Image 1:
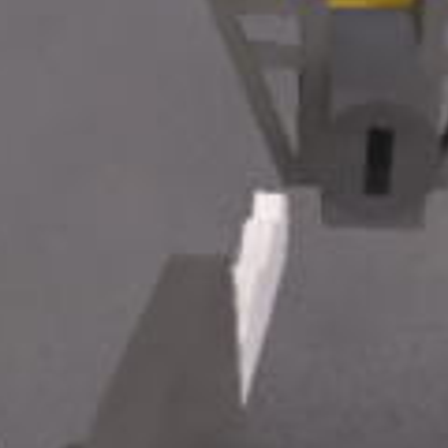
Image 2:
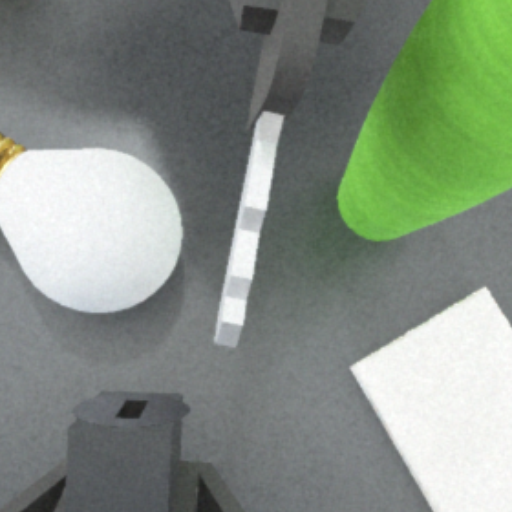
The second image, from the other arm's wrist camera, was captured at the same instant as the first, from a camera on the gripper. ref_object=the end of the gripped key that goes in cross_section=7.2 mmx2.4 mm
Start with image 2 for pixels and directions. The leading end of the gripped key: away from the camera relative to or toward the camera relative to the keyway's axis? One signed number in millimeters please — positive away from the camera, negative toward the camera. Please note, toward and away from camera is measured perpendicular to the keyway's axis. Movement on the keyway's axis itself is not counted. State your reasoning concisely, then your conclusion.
Image 2: leading end at [225, 344], keyway at [132, 409]
Image 1: leading end at [275, 210], keyway at [378, 161]
Let g be the gap along the axis, d the offset away from image 2's camera, and s the offset to the right in image 2
s ≈ 10.4 mm
In image 2 it looks 7.4 mm out along the axis: 0.96 g + 0.28 d - 0.02 s = 7.4
In image 1 it looks 2.6 mm out along the axis: 0.43 g + 0.89 d - 0.15 s = 2.6
Solving: g = 7.6 mm, d = 1.0 mm
=> 1.0
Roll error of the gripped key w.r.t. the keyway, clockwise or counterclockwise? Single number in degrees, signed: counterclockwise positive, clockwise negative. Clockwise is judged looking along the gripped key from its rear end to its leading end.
5
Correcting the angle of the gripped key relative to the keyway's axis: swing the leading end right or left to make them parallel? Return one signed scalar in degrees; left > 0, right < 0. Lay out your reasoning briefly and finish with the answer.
Leading end at [225, 344]
30 mm back along its center line: [275, 94]
If it were straight, that would be at [237, 87]
The difference has a component of 38.6 px right
At about 8.52 px/mm, that's 38.6 / 8.52 = 4.5 mm
Its rear end leans asin(4.5 / 30) = 9° that way, so its leading end points left
=> -9
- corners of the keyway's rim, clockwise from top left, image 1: [367, 127], [394, 128], [388, 195], [362, 194]
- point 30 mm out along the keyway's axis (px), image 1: [410, 324]
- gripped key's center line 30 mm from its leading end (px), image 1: [211, 409]
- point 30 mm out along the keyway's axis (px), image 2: [143, 145]
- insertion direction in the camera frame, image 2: [-0.05, 1.00, 0.05]
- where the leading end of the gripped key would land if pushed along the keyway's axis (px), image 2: [222, 407]
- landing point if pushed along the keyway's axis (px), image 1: [275, 175]
